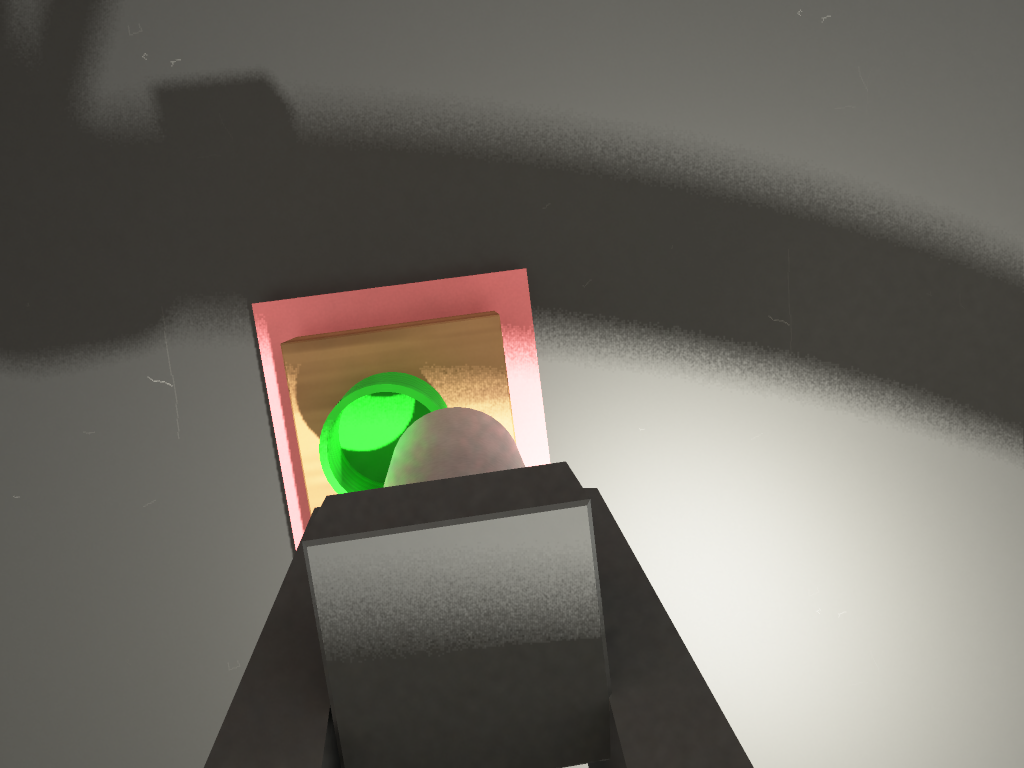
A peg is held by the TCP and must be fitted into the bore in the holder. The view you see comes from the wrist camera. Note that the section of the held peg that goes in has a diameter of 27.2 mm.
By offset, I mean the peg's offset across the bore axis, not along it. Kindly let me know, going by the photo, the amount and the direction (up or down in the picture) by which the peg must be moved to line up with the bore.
Down, 1 mm

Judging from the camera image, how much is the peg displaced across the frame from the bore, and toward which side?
16 mm toward the right
